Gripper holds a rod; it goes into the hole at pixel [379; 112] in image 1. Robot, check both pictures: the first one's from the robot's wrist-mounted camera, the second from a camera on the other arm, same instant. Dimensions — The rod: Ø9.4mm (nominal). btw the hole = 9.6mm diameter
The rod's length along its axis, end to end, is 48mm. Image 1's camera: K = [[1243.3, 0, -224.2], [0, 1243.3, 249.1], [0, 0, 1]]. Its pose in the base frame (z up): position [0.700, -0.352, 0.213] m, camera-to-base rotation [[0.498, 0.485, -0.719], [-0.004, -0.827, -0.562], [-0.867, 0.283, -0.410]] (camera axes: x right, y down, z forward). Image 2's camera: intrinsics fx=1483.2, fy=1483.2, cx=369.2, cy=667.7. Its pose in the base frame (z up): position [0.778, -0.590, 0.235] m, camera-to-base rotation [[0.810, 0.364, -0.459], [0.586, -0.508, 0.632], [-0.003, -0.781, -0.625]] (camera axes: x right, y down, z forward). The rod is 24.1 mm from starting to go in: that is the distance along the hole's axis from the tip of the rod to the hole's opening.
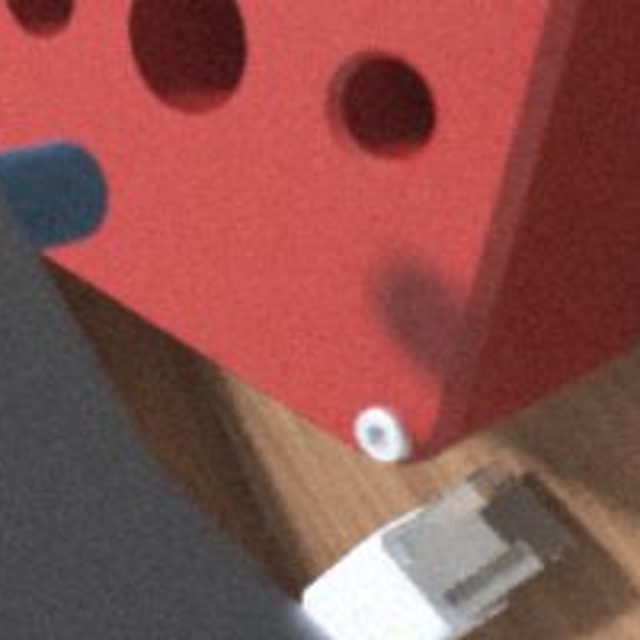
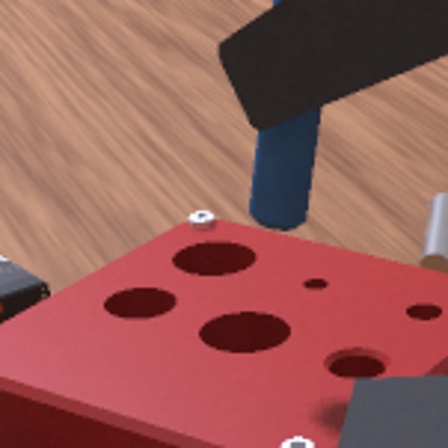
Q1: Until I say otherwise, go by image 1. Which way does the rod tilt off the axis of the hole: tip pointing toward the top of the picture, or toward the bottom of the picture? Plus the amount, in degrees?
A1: Down, 4.0 deg
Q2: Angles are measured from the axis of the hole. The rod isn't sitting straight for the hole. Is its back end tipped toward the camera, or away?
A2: Toward
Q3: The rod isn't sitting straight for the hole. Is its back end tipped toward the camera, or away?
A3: Toward
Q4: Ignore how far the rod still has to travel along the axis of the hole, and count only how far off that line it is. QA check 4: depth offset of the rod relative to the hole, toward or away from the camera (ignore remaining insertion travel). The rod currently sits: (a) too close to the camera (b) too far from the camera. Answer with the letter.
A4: b
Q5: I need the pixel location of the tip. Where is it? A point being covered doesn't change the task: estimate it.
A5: [77, 189]
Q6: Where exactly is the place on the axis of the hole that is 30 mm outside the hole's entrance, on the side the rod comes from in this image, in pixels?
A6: [126, 202]
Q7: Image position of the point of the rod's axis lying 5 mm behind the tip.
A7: [39, 197]
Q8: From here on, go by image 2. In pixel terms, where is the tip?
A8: [276, 223]
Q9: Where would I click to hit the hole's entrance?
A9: [357, 363]
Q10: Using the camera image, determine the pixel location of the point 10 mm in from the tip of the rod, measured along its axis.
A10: [284, 161]
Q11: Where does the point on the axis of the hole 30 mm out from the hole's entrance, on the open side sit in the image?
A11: [355, 190]
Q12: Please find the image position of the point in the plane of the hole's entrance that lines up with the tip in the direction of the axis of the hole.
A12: [282, 359]
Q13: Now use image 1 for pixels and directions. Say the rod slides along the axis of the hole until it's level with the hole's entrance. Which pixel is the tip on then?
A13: [265, 124]
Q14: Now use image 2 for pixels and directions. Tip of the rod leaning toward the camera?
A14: Yes
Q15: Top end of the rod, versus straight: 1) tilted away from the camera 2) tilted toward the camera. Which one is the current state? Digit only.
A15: 1
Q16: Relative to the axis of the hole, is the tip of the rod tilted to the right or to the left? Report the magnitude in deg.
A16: Left, 9.6 deg
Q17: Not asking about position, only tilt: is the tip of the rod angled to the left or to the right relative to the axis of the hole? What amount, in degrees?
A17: Left, 9.6 deg
